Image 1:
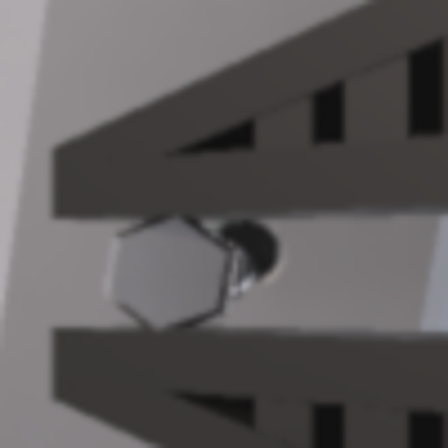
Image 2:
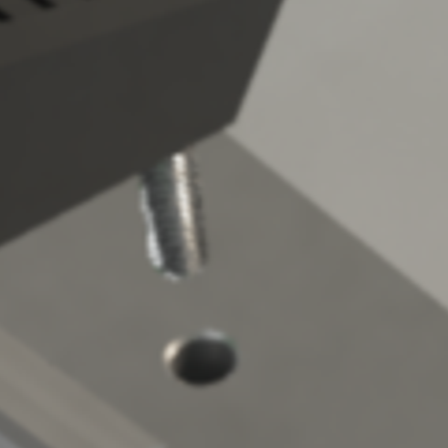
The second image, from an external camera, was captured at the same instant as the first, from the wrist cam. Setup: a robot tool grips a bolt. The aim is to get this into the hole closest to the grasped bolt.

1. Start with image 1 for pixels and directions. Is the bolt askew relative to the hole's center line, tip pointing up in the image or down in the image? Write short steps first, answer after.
Tip at (221, 273)
20 mm back along its center line: (188, 273)
If it were straight, that would be at (163, 305)
The difference has a component of 33.7 px up in the image
At about 16.43 px/mm, that's 33.7 / 16.43 = 2.1 mm
Its rear end leans asin(2.1 / 20) = 6° that way, so its tip points down in the image
Final answer: down

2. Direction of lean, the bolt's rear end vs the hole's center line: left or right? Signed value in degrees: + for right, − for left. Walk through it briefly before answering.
Tip at (221, 273)
20 mm back along its center line: (188, 273)
If it were straight, that would be at (163, 305)
The difference has a component of 22.1 px right
At about 18.23 px/mm, that's 22.1 / 18.23 = 1.2 mm
Its rear end leans asin(1.2 / 20) = 3° that way, so its tip points left
Final answer: 3
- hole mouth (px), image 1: (242, 252)
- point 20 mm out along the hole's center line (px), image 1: (190, 279)
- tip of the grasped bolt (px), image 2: (179, 258)
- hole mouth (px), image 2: (202, 358)
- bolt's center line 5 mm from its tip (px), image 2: (173, 211)
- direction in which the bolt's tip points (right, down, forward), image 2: [0.00, 0.65, 0.76]
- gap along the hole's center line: 9.7 mm
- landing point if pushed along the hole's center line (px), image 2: (195, 355)
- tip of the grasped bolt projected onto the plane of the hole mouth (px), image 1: (244, 260)
